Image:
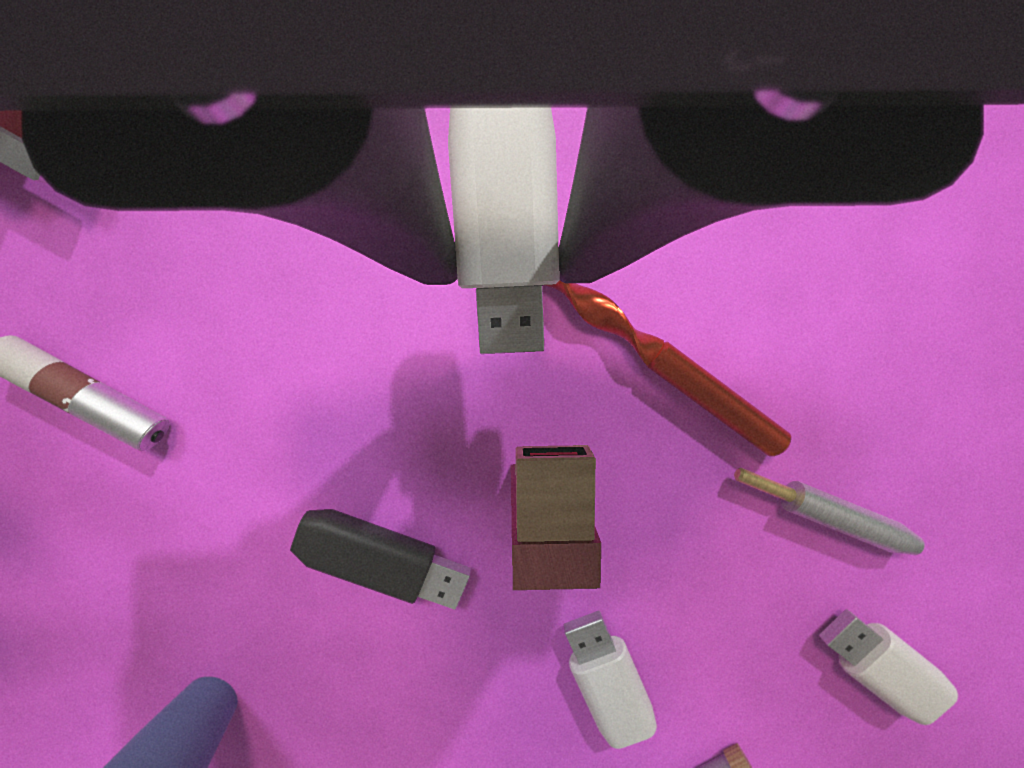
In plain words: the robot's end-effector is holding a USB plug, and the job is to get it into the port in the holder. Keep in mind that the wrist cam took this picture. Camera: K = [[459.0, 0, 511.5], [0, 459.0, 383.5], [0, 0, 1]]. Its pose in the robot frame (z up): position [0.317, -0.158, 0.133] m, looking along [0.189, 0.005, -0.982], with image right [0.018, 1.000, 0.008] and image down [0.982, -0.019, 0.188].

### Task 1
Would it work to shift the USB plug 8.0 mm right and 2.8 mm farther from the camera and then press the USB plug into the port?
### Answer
Yes. It's already straight, so go ahead.
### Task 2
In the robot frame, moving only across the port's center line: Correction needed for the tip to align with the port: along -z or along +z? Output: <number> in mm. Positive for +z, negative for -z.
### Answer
-2.4
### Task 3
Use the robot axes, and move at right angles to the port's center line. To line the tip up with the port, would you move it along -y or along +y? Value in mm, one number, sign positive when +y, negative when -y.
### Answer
8.2
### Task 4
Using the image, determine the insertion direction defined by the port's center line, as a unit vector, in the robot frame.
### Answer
[1.00, 0.00, 0.00]
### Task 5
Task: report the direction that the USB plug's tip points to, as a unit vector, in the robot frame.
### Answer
[1.00, 0.03, -0.03]
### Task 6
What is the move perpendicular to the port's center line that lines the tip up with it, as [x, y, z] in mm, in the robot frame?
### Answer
[0.0, 8.2, -2.4]
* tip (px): (512, 351)
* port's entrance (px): (554, 451)
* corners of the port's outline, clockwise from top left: (522, 447), (583, 446), (587, 455), (523, 456)
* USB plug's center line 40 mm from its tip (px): (500, 117)
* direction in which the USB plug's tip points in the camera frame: [0.05, 0.97, 0.22]
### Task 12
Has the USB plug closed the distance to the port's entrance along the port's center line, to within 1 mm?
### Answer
no
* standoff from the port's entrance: 20.8 mm
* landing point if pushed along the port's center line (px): (513, 456)
